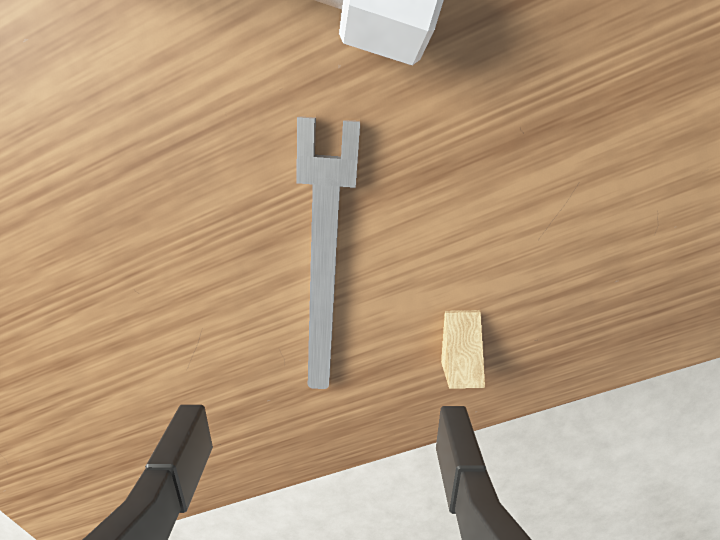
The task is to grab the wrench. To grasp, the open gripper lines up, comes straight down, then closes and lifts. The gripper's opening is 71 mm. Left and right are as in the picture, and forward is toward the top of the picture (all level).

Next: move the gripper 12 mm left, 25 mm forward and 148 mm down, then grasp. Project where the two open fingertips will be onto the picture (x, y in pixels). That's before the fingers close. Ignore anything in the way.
(265, 212) and (378, 213)

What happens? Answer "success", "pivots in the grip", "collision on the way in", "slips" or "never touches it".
success
